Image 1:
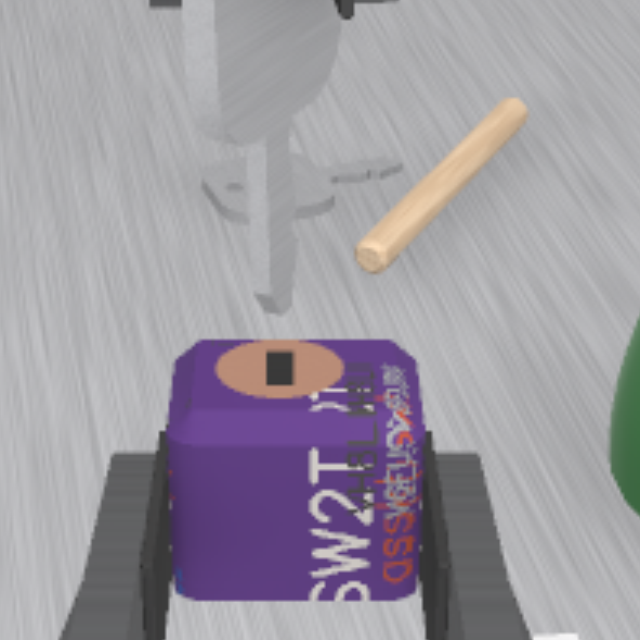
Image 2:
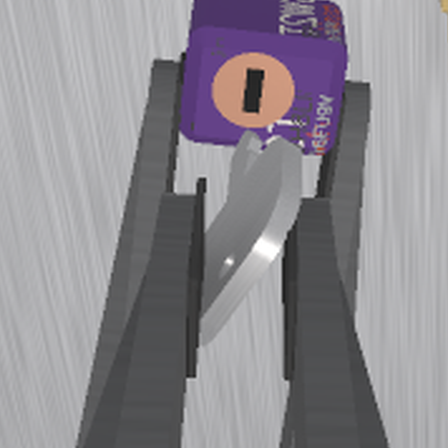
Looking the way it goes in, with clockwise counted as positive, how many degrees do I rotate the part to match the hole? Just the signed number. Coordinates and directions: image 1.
-25
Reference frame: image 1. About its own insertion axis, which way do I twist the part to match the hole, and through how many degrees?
Counterclockwise, through 25 degrees.
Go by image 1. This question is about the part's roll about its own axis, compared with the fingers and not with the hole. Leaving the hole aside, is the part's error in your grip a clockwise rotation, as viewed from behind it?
Yes
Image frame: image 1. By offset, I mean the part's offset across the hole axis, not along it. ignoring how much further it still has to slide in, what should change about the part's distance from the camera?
make it farther
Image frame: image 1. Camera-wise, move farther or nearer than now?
Farther
